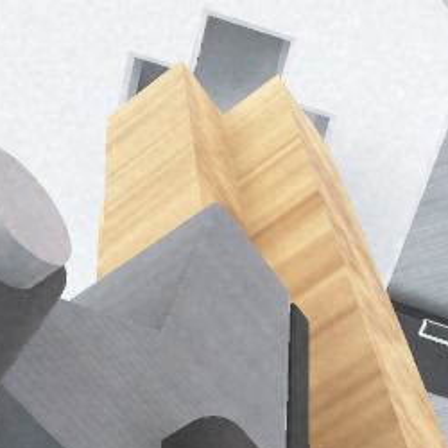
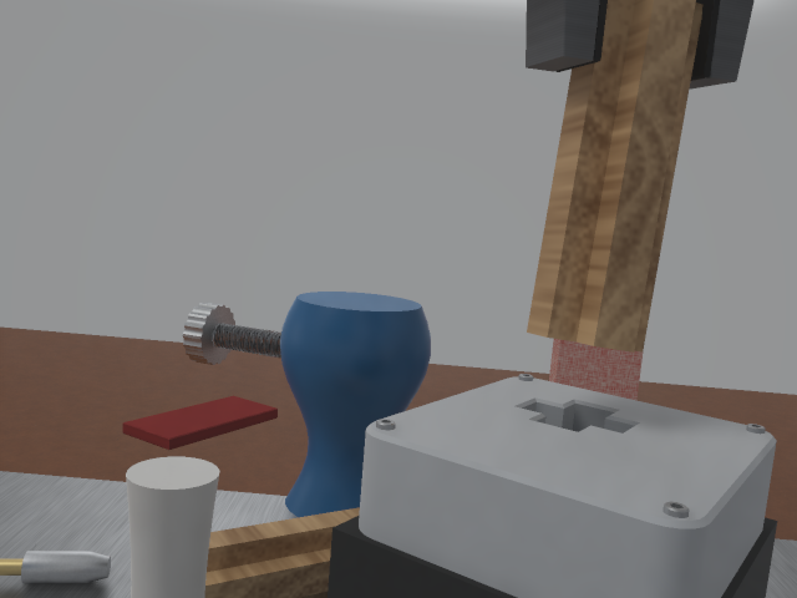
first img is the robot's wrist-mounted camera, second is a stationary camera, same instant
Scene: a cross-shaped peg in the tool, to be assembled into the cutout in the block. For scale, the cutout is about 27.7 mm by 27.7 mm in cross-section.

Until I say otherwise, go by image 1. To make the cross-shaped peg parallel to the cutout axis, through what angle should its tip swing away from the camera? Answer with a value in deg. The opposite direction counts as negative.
1
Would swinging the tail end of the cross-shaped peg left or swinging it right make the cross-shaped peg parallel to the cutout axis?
left
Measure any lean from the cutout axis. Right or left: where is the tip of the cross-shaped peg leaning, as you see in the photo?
left
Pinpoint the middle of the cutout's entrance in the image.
(223, 130)
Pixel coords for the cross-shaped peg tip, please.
(214, 178)
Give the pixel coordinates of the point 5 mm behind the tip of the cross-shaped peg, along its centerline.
(216, 194)
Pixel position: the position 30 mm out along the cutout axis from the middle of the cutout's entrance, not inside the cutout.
(207, 211)
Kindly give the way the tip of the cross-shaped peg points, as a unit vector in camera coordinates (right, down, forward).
[-0.13, -0.61, 0.78]
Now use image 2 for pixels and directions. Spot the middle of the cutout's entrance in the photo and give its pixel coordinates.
(576, 414)
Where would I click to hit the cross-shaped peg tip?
(584, 342)
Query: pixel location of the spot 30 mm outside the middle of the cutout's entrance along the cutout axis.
(589, 300)
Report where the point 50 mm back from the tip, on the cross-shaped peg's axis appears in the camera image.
(618, 148)
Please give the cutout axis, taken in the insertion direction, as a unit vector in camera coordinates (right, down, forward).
[-0.08, 0.99, 0.14]
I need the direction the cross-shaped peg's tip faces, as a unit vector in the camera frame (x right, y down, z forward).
[-0.16, 0.99, 0.03]
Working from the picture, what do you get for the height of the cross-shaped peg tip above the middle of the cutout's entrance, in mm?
19 mm
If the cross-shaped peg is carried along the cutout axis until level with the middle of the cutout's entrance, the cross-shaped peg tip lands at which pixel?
(575, 414)
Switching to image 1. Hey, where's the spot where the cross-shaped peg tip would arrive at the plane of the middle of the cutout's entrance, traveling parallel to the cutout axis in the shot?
(223, 129)
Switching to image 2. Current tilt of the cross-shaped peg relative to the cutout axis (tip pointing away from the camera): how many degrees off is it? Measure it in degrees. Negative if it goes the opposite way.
-7
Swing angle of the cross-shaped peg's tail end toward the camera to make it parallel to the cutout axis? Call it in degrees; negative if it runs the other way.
7
